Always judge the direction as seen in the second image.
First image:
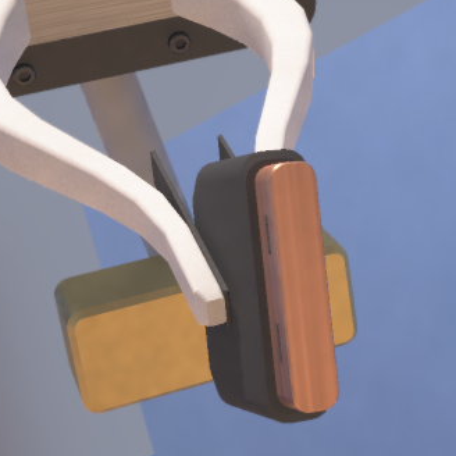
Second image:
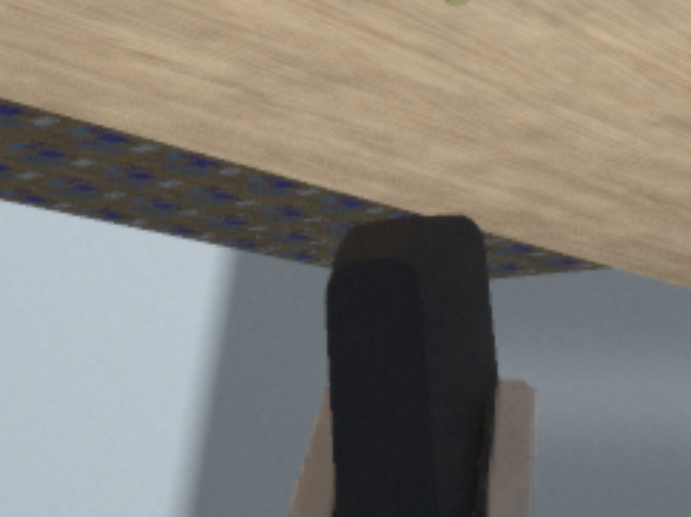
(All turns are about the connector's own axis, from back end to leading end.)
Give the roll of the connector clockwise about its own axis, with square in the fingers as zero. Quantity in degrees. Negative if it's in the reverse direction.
-8
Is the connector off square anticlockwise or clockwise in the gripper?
anticlockwise
